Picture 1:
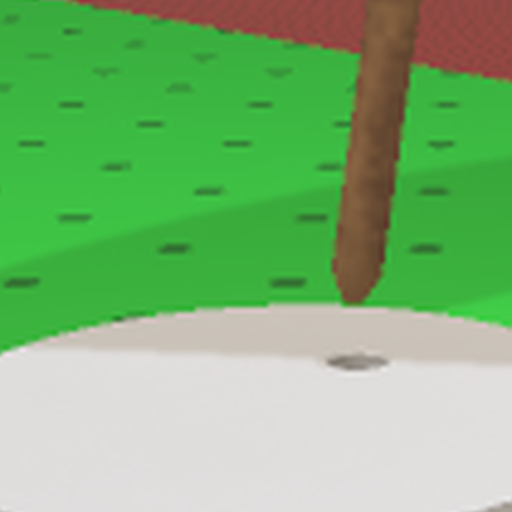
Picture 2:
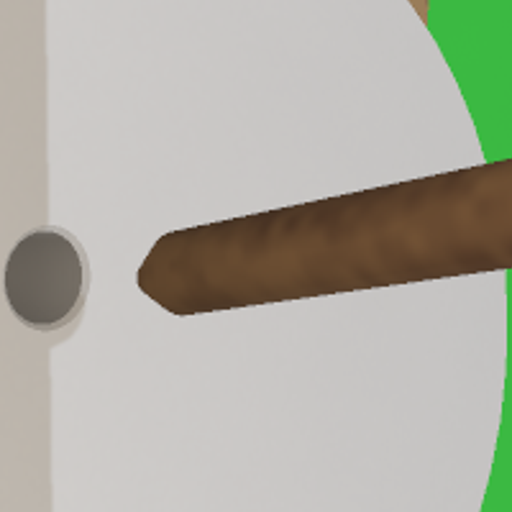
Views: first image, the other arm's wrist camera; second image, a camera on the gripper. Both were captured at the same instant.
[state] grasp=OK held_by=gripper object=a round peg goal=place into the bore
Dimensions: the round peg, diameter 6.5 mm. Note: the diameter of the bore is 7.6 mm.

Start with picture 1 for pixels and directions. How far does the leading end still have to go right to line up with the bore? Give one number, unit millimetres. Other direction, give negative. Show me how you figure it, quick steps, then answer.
Leading end at (352, 301), bore at (358, 359)
Gap along the axis ≈ 8.8 mm
Pushed straight in, it lands at (353, 367)
Its miss has a component of 4.8 px left
Scale that way ≈ 7.83 px/mm
Offset = 4.8 / 7.83 = 0.6 mm
=> 0.6
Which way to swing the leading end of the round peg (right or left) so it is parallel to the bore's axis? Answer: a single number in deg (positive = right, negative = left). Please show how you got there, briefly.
Leading end at (352, 301)
30 mm back along its center line: (384, 71)
If it were straight, that would be at (349, 67)
The difference has a component of 35.3 px right
At about 8.14 px/mm, that's 35.3 / 8.14 = 4.3 mm
Its tail end leans asin(4.3 / 30) = 8° that way, so its leading end points left
=> 8
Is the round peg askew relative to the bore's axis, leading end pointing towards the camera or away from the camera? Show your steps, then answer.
If it were straight, the round peg would be seen about 74° from end-on
It's seen about 72° from end-on
Its tail end leans 74 - 72 = 2° towards the camera, so its leading end points away from the camera
=> away
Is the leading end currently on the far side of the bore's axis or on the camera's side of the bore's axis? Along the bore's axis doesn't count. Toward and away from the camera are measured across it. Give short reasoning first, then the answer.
Picture 1: leading end at (352, 301), bore at (358, 359)
Picture 2: leading end at (148, 278), bore at (48, 277)
Let g be the gap along the axis, d the offset away from picture 1's camera, and s the offset to the right in picture 1
s ≈ -0.6 mm
In picture 1 it looks 7.3 mm out along the axis: 0.95 g + 0.3 d = 7.3
In picture 2 it looks 7.8 mm out along the axis: 0.57 g - 0.78 d - 0.24 s = 7.8
Solving: g = 8.8 mm, d = -3.4 mm
=> camera's side
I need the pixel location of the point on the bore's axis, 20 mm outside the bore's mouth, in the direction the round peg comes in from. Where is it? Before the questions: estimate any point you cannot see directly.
(356, 209)
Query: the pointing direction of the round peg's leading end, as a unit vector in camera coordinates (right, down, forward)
[-0.15, 0.96, 0.24]
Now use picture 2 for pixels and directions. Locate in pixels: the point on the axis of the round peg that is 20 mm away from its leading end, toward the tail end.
(331, 245)
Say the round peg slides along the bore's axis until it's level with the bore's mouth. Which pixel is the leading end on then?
(82, 274)
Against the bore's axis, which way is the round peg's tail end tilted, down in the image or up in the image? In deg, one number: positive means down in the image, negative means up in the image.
-8
